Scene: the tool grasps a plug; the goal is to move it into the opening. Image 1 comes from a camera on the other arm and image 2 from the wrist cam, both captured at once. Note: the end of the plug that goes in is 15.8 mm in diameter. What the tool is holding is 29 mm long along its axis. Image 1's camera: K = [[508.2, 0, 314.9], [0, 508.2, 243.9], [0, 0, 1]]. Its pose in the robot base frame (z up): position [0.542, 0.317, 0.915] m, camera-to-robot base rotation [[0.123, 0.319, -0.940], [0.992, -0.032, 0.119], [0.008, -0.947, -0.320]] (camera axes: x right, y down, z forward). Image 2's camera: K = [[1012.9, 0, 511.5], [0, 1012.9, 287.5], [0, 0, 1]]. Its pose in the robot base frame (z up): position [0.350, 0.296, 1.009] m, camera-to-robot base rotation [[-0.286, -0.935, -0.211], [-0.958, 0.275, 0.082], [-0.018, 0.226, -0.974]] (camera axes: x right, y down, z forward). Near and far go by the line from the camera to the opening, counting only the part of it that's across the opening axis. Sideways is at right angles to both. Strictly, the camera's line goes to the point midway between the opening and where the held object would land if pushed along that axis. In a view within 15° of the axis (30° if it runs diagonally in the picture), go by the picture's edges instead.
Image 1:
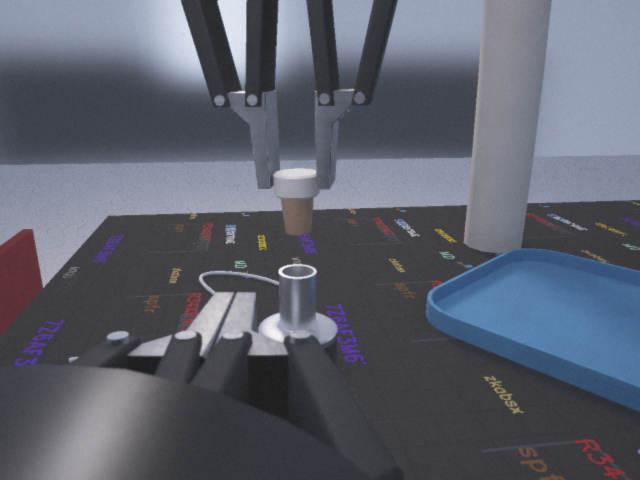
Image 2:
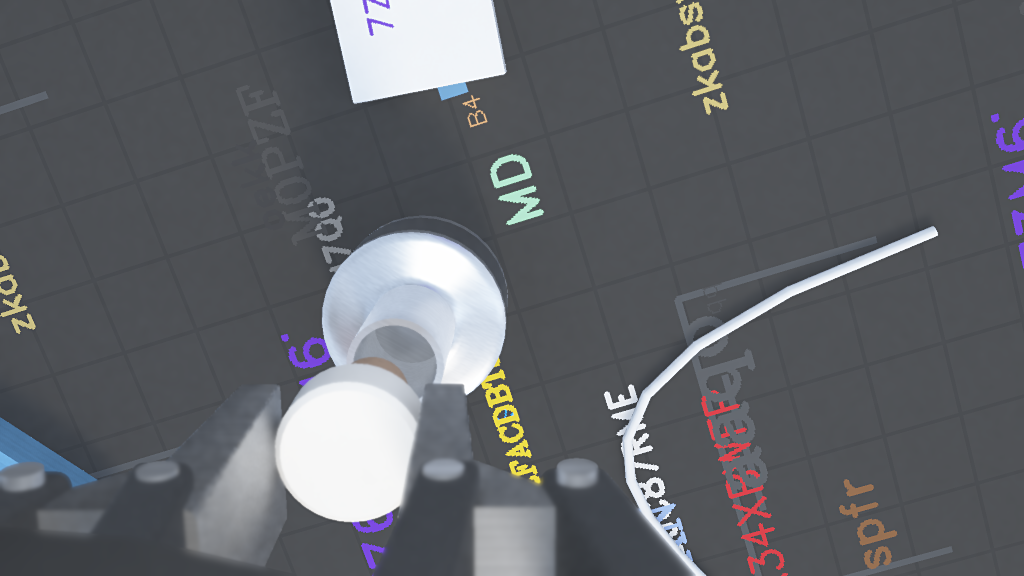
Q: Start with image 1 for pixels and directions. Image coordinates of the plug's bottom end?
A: (298, 231)
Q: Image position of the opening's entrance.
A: (297, 271)
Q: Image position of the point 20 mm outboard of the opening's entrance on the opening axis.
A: (297, 234)
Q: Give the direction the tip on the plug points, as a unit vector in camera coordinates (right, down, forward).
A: [0.02, 0.95, 0.32]
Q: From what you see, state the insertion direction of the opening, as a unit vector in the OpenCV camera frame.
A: [-0.01, 0.95, 0.32]
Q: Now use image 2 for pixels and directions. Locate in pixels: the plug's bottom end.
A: (373, 390)
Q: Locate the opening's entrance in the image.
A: (395, 365)
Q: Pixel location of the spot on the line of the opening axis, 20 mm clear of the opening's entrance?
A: (380, 399)
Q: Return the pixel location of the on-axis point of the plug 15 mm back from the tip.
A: (361, 421)
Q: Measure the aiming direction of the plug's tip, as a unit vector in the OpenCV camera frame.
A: [-0.01, -0.22, 0.97]
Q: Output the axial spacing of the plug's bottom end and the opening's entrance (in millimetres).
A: 22
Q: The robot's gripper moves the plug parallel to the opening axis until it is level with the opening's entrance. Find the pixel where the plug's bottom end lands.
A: (390, 354)
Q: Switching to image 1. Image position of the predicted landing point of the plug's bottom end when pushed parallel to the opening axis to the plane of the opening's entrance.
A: (298, 273)
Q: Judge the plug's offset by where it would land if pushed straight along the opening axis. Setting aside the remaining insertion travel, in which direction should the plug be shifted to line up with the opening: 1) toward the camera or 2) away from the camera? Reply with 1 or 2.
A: 2
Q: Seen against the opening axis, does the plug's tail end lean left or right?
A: Left
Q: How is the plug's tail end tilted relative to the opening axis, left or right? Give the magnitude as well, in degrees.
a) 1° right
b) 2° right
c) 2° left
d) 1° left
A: c
